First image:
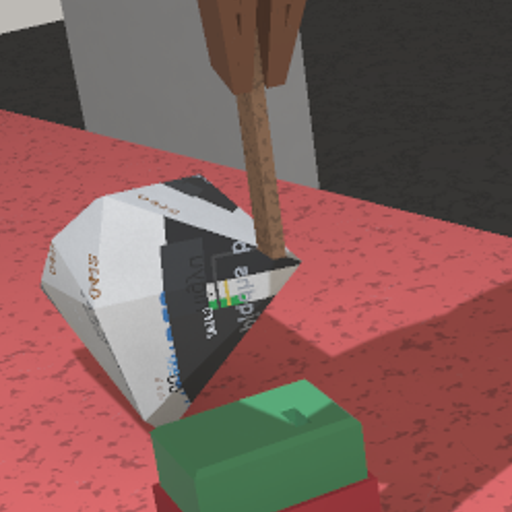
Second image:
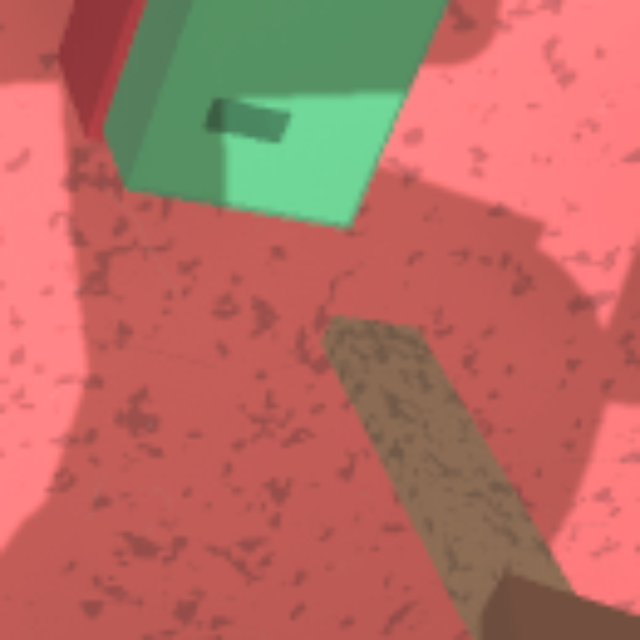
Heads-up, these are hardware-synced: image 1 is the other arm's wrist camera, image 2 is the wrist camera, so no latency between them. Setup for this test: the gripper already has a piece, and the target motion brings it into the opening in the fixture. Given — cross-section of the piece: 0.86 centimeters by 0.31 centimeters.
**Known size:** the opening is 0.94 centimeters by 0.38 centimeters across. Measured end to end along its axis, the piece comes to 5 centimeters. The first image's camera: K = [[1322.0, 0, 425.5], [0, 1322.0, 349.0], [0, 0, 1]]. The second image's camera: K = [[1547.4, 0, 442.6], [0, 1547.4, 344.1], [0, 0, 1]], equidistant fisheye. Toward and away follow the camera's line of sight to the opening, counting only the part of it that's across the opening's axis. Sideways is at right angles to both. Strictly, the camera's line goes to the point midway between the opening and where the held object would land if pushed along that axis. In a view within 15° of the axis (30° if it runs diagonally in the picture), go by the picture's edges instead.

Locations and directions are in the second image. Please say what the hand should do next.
It's lined up and straight, so push it straight in.
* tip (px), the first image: [271, 252]
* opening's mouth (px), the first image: [295, 416]
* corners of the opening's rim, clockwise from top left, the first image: [279, 411], [294, 406], [311, 421], [296, 426]
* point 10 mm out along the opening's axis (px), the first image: [290, 377]
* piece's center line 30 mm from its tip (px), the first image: [253, 118]
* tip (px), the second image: [369, 334]
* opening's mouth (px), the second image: [248, 122]
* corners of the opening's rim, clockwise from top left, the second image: [215, 98], [292, 115], [280, 144], [203, 129]
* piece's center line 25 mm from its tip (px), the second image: [472, 522]
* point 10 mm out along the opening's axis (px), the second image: [273, 166]
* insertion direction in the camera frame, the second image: [-0.36, -0.58, 0.73]
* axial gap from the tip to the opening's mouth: 40.5 mm
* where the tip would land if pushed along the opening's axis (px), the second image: [251, 123]
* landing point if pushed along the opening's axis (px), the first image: [295, 415]
